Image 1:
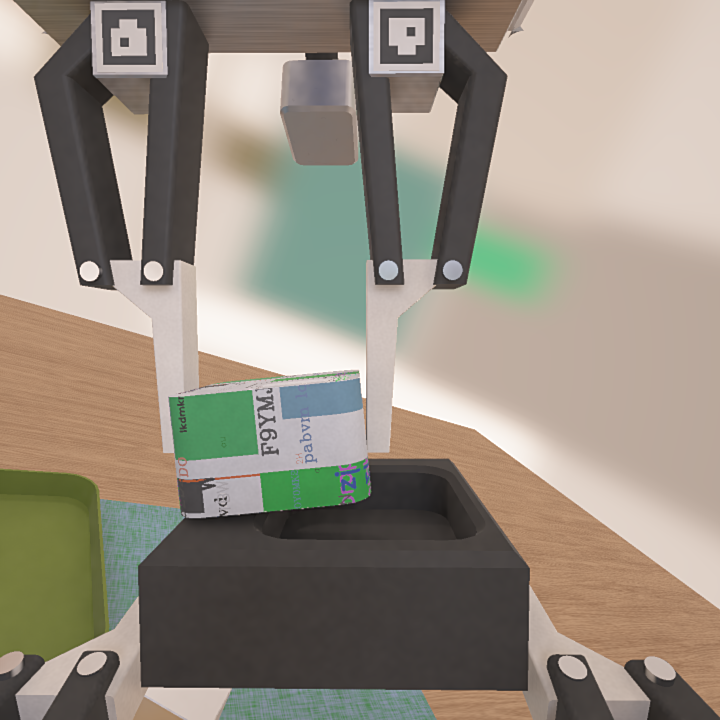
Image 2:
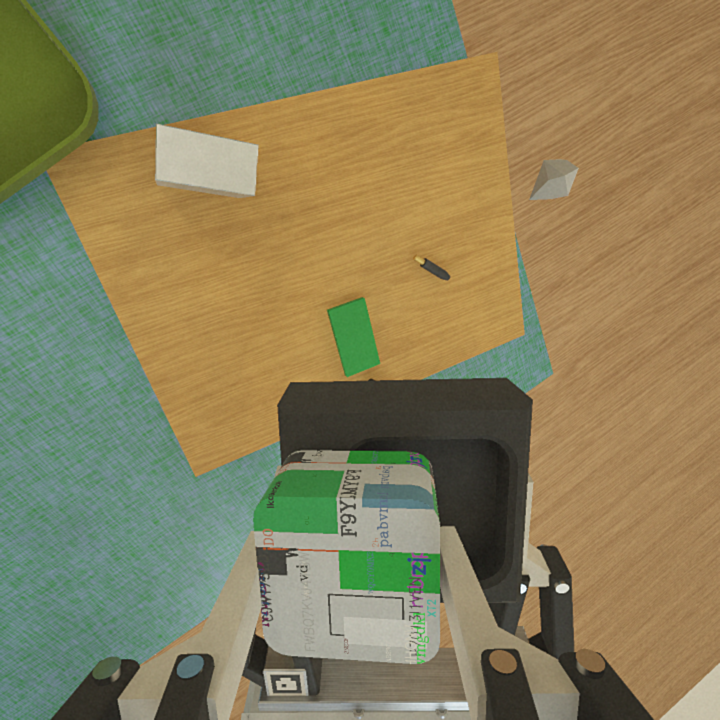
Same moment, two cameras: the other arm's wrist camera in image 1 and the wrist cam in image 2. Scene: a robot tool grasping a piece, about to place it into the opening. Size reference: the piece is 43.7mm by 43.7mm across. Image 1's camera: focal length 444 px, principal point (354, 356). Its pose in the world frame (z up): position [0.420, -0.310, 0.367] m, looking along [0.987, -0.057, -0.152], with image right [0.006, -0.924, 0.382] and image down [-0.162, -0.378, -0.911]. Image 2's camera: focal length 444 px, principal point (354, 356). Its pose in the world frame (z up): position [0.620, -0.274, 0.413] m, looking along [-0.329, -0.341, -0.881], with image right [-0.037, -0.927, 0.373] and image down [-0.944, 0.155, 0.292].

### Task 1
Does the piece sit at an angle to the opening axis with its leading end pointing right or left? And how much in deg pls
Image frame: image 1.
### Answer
right, 5.3°

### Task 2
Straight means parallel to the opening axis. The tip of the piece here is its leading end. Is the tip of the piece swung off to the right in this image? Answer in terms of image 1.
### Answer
Yes.

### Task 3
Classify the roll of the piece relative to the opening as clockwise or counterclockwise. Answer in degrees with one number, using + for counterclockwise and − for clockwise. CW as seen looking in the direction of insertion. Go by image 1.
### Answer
+0.6

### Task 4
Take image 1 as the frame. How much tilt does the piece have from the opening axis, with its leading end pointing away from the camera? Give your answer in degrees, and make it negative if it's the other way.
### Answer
-1.8

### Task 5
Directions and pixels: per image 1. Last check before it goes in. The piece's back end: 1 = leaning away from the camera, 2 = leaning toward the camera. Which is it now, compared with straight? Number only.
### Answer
1

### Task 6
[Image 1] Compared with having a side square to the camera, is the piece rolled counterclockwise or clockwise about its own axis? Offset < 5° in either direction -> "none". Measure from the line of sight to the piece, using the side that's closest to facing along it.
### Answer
clockwise

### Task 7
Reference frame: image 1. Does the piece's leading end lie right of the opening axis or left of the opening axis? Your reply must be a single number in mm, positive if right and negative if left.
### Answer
-21

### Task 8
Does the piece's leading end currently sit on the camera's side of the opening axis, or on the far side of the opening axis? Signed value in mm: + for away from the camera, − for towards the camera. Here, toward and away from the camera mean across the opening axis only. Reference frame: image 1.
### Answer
+3

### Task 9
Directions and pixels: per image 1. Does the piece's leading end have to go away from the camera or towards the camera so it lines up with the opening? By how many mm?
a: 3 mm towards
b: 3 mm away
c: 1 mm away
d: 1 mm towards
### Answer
a
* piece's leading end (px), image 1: (287, 480)
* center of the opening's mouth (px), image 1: (367, 494)
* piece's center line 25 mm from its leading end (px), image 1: (277, 387)
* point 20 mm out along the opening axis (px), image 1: (367, 418)
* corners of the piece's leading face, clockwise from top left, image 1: (171, 520), (229, 466), (367, 453), (372, 501)
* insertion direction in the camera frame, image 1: [0.00, 1.00, 0.05]
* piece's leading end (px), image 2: (358, 520)
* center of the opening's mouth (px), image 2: (428, 516)
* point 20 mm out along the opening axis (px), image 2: (440, 560)
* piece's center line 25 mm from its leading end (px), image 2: (347, 577)
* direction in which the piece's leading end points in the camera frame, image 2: [0.11, -0.20, 0.97]
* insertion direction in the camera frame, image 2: [0.02, -0.22, 0.98]
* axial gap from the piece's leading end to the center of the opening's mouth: 3 mm
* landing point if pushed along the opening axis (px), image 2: (358, 514)
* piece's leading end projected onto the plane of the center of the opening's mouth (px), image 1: (287, 492)

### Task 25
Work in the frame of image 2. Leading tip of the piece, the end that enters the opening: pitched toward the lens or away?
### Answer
Away
